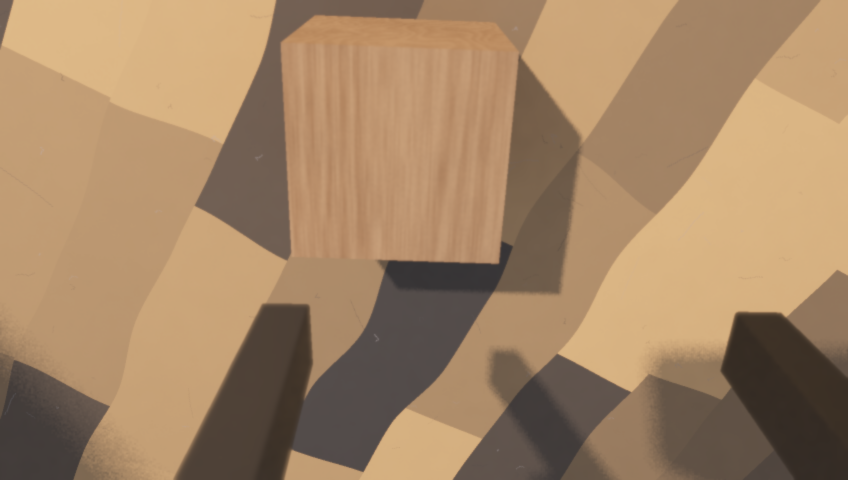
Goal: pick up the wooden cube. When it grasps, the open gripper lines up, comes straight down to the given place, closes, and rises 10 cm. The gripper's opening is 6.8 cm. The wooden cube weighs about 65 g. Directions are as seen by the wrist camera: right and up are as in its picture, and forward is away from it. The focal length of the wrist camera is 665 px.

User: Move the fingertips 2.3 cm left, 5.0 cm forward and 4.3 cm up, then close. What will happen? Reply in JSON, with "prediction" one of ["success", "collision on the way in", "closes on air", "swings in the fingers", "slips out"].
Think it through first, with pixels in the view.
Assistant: Open fingertips: (251, 126) and (535, 132)
Their height above the table: 3.0 cm
Way in: clear.
The fingers overlap it by 1.8 cm from their tips.
Width at the pads: 4.7 cm
Once gripped, the pads press on it head-on.
Weight: about 65 g
Center of mass: (400, 131), 0.2 cm horizontally from the middle of where it's gripped
The pads can hold that.
Answer: {"prediction": "success"}

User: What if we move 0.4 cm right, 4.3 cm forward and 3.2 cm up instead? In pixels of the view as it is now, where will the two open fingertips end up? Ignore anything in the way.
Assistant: (361, 169) and (659, 175)

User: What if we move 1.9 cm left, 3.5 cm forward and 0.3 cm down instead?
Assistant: (252, 327) and (567, 332)

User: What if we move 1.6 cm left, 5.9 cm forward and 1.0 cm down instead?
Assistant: (288, 343) and (557, 347)

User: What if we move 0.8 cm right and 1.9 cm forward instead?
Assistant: (370, 321) and (723, 327)
